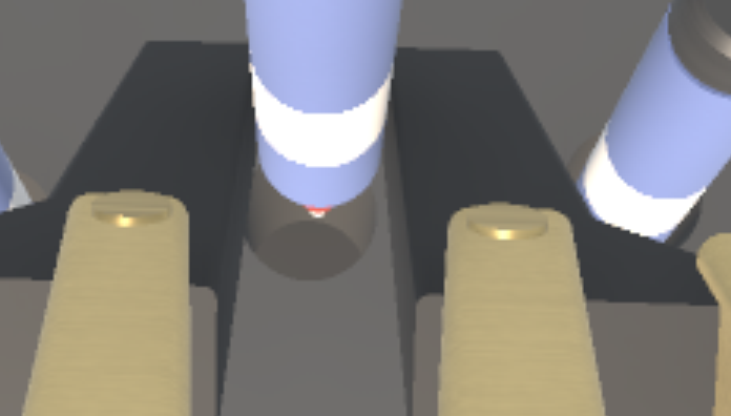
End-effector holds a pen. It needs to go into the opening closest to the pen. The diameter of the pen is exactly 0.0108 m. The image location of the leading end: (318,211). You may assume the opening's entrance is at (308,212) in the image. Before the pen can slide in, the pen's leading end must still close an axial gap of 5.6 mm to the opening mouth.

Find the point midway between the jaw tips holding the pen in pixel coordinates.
(320,105)
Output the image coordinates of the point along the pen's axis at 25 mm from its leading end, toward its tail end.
(319,142)
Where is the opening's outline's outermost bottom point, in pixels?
(310,280)
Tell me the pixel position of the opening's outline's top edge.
(306,146)
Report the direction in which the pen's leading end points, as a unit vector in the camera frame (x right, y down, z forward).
[0.05, 0.40, 0.91]
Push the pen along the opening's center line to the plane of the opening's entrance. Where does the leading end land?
(317,224)
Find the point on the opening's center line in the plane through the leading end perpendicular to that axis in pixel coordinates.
(308,199)
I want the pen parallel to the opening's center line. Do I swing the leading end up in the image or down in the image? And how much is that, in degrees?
0°
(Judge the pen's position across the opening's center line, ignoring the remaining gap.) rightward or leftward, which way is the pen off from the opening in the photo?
rightward
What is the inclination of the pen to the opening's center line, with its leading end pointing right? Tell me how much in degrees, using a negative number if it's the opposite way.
0
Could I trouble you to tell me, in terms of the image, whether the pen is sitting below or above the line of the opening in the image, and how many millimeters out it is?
Below, 1 mm
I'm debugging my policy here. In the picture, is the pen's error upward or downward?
Downward
